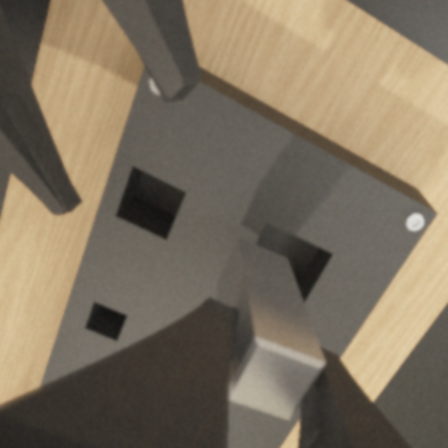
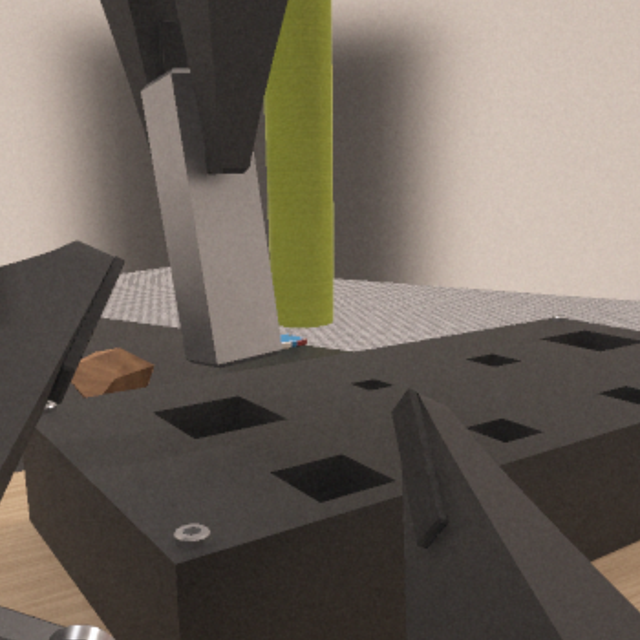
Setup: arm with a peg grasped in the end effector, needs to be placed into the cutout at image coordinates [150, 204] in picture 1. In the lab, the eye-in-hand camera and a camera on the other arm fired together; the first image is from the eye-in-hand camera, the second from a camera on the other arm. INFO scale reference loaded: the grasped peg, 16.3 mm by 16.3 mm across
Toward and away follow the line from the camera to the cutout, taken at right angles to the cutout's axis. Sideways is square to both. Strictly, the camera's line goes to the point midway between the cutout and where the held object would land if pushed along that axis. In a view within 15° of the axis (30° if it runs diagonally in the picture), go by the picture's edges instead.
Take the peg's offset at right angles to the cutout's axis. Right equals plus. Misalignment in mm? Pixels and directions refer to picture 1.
36.0 mm
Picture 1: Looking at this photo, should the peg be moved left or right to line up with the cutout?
It should be moved left.
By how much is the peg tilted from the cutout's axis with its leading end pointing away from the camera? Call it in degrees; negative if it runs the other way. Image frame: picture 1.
4
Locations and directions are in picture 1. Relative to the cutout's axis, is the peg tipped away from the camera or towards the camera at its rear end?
towards
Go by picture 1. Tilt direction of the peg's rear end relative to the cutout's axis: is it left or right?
right
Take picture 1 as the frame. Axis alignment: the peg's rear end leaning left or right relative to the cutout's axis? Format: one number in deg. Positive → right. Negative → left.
7
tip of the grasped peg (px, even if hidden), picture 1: [251, 269]
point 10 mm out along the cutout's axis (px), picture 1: [142, 213]
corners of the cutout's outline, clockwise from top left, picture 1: [132, 165], [186, 192], [166, 240], [115, 216]
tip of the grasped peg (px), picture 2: [233, 359]
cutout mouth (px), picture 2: [331, 476]
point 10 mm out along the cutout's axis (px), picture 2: [331, 427]
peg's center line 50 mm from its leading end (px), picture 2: [198, 132]
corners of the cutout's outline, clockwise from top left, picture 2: [269, 472], [341, 454], [396, 480], [320, 503]
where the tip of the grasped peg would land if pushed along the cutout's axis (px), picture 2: [236, 429]
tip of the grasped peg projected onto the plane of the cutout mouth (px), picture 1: [254, 250]
